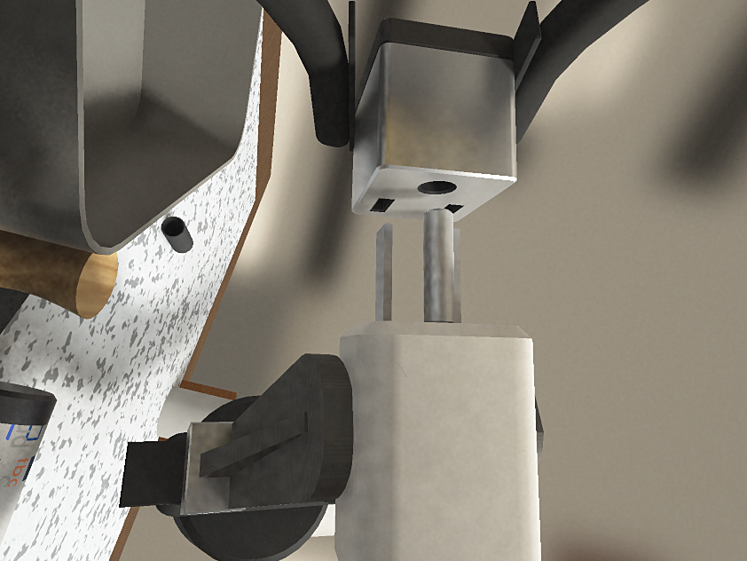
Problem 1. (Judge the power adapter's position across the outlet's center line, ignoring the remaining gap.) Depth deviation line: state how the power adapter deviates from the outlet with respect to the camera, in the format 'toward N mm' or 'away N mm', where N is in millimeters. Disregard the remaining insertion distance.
away 2.6 mm
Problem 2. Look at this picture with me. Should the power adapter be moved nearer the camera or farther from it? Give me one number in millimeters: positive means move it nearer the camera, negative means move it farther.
+2.6 mm
